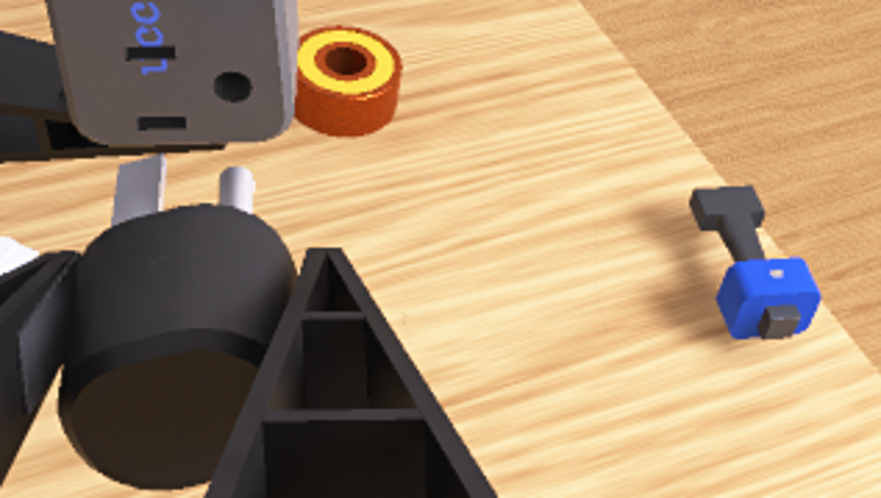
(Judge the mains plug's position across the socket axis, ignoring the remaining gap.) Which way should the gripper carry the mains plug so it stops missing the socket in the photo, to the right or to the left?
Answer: It should carry it to the left.
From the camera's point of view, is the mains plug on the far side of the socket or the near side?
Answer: The far side
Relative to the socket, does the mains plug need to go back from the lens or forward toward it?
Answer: Forward toward the lens, 4 mm.
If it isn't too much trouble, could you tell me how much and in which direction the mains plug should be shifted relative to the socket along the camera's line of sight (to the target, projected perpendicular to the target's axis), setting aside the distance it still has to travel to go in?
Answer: 4 mm toward the camera
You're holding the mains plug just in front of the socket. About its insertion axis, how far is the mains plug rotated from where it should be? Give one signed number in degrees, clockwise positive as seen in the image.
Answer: -14°
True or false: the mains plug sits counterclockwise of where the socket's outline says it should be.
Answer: True.
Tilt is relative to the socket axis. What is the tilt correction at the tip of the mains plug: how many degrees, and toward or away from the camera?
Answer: 5° toward the camera
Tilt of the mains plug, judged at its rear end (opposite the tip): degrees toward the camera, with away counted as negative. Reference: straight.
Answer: 5°
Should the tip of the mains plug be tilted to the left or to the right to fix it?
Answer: The tip should be tilted to the right.
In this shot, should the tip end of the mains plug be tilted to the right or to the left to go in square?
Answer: It should be tilted to the right.
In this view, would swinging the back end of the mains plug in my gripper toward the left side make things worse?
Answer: No
